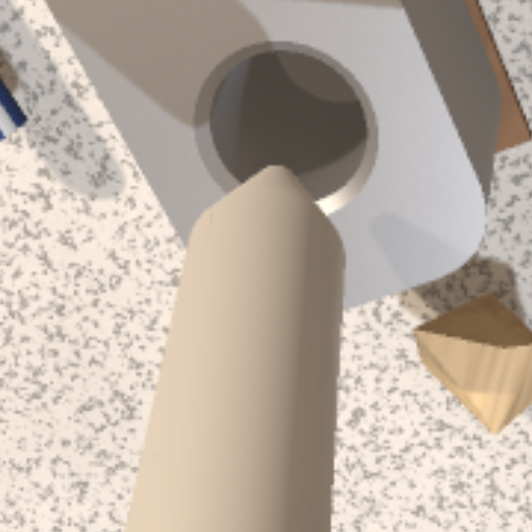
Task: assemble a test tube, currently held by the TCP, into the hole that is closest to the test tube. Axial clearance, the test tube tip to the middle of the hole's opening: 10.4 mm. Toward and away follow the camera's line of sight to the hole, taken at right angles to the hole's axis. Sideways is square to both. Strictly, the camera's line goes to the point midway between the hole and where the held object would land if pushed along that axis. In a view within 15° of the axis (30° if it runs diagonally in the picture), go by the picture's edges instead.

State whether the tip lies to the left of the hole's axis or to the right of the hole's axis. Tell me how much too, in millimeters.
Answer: Right, 1.6 mm

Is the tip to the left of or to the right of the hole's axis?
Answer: Right

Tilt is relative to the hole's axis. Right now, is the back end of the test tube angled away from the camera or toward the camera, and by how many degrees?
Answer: Away from the camera, 6 degrees

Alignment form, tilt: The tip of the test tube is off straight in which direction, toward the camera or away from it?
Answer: The tip is off straight by 6° toward the camera.

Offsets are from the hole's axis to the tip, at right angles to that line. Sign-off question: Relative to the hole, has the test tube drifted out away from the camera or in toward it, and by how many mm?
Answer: Out away from the camera, 0.6 mm

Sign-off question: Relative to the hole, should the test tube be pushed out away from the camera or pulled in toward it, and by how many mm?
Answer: In toward the camera, 0.6 mm

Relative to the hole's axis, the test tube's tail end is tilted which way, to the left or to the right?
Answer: Right

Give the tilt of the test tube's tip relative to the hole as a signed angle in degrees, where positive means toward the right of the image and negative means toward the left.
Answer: -11°

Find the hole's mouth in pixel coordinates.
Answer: (285, 134)

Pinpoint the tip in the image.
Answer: (277, 180)

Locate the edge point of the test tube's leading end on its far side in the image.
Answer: (269, 193)

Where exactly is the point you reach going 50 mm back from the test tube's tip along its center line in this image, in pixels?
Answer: (229, 529)

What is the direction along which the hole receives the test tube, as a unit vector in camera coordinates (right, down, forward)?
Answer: [0.12, -0.52, 0.85]

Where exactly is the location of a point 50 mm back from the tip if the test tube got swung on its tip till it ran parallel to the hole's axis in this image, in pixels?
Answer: (142, 440)

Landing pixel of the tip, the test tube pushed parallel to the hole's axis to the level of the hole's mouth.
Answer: (295, 145)
